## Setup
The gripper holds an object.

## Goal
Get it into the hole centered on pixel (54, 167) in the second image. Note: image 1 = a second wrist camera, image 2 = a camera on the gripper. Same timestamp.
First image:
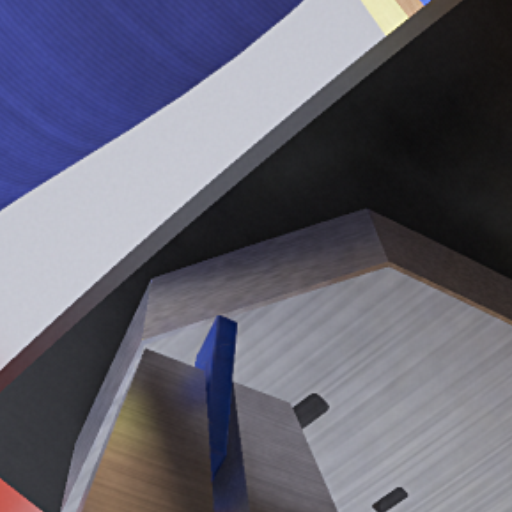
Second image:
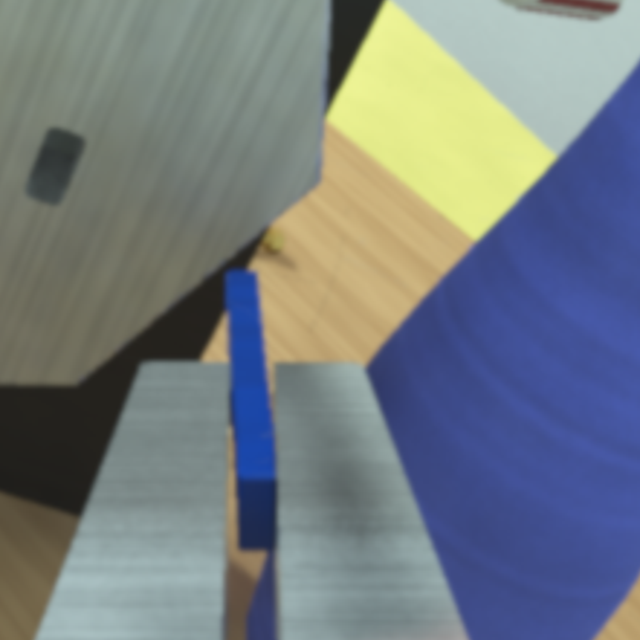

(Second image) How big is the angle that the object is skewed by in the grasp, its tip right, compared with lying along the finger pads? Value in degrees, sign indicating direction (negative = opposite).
-3

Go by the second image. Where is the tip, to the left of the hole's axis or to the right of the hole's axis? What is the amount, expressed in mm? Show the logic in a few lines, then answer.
Tip at [242, 302], hole at [54, 167]
Gap along the axis ≈ 7.4 mm
Pushed straight in, it lands at [242, 258]
Its miss has a component of 199.4 px right
Scale that way ≈ 10.6 px/mm
Offset = 199.4 / 10.6 = 18.8 mm
=> Right, 18.8 mm

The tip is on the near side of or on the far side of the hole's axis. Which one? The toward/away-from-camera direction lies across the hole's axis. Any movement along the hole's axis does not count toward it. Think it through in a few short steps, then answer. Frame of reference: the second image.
The second image: tip at [242, 302], hole at [54, 167]
The first image: tip at [216, 340], hole at [301, 415]
Let g be the gap along the axis, d the offset away from the second image's camera, and s the offset to the right in the second image
s ≈ 18.8 mm
In the second image it looks 6.8 mm out along the axis: 0.5 g + 0.85 d - 0.15 s = 6.8
In the first image it looks -10.7 mm out along the axis: 0.56 g - 0.61 d - 0.56 s = -10.7
Solving: g = 7.3 mm, d = 7.0 mm
=> Far side

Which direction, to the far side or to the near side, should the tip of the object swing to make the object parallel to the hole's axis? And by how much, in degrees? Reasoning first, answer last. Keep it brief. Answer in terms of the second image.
Tip at [242, 302]
20 mm back along its center line: [252, 448]
If it were straight, that would be at [240, 456]
The difference has a component of 9.7 px to the near side
At about 10.33 px/mm, that's 9.7 / 10.33 = 0.9 mm
Its rear end leans asin(0.9 / 20) = 3° that way, so its tip points to the far side
=> Near side, 3°

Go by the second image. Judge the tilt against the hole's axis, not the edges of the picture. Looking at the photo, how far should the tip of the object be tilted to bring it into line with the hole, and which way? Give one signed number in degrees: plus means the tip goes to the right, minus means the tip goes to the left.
2°

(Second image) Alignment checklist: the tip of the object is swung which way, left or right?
left

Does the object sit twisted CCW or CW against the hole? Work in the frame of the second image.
It sits twisted 23° CCW.

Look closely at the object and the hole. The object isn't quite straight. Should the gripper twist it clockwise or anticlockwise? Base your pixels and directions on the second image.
clockwise
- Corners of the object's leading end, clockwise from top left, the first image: [218, 312], [239, 321], [215, 366], [195, 357]
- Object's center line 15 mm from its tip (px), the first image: [208, 407]
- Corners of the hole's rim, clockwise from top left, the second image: [49, 123], [89, 138], [59, 208], [21, 194]
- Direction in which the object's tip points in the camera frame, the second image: [-0.05, -0.41, 0.91]
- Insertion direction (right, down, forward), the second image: [0.00, -0.45, 0.90]
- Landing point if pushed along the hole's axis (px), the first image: [216, 312]
